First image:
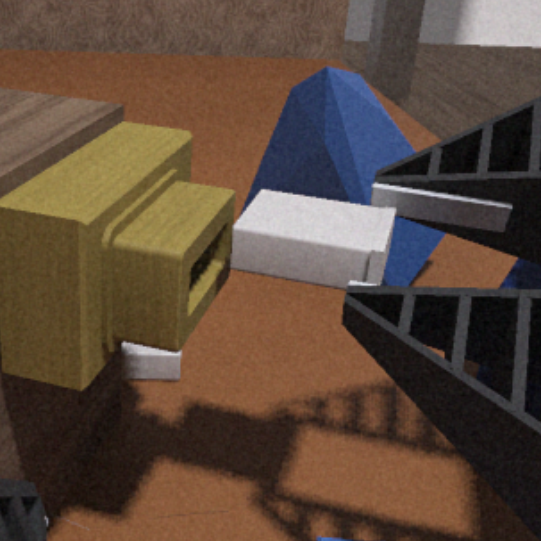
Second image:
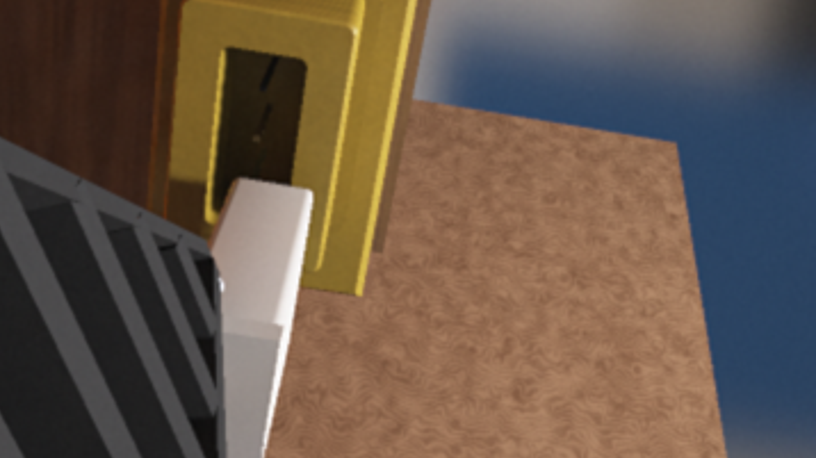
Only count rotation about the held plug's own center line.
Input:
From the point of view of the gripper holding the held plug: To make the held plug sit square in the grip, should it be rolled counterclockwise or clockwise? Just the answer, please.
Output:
Counterclockwise
